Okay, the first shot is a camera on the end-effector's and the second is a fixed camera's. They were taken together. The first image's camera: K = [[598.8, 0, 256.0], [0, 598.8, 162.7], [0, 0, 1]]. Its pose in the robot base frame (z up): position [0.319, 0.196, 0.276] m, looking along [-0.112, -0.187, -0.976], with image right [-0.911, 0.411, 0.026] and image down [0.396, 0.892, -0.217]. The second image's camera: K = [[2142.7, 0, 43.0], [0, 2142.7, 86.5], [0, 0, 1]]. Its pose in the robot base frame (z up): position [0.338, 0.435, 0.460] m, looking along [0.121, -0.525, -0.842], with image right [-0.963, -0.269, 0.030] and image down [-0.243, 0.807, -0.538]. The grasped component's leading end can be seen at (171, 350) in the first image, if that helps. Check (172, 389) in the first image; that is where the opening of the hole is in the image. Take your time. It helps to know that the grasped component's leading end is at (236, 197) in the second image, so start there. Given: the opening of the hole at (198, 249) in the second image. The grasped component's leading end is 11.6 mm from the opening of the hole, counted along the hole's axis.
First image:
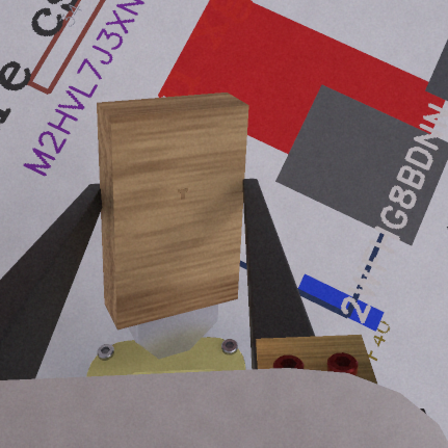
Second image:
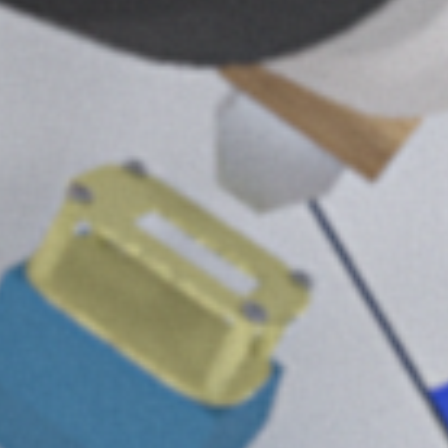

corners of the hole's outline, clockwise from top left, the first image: (132, 374), (215, 370), (215, 405), (128, 409)
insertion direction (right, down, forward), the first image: [0.01, 0.79, 0.61]
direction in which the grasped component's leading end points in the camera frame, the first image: [-0.06, 0.93, 0.37]
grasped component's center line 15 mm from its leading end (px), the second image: (278, 141)
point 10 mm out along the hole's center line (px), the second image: (219, 210)
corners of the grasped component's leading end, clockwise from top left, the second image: (213, 179), (256, 209), (259, 215), (216, 185)
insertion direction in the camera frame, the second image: [-0.41, 0.83, 0.36]
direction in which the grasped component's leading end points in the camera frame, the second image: [-0.58, 0.80, 0.13]
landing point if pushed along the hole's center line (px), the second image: (212, 241)
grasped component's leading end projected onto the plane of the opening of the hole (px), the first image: (174, 369)
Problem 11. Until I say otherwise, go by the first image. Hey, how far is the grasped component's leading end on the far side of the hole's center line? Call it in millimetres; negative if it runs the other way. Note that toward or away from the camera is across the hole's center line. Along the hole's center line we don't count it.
7.4
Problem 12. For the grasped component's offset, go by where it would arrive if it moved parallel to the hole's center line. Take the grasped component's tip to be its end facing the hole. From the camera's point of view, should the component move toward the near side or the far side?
Toward the near side.
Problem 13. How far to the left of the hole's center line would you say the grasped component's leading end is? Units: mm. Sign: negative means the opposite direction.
-1.6
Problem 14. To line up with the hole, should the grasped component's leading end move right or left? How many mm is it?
1.6 mm left
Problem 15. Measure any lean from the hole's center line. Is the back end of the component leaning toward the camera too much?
No
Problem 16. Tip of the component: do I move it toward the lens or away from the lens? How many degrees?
Away from the lens, 15°
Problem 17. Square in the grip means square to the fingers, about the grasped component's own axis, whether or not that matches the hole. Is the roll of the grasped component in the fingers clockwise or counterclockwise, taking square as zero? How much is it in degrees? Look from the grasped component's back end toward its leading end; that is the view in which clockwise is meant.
26° counterclockwise
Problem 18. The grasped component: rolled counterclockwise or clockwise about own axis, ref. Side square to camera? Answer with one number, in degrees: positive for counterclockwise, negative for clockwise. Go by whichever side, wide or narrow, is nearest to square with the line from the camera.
21
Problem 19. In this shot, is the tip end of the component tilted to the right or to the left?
It's tilted to the left.
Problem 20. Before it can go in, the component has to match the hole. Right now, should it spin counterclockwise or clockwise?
clockwise
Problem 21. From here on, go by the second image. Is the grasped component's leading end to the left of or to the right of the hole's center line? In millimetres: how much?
1.9 mm right
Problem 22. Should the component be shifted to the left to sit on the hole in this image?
Yes
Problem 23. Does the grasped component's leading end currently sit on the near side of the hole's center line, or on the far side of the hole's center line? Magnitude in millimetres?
7.3 mm to the far side
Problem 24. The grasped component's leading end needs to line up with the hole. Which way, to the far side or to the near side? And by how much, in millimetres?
7.3 mm to the near side
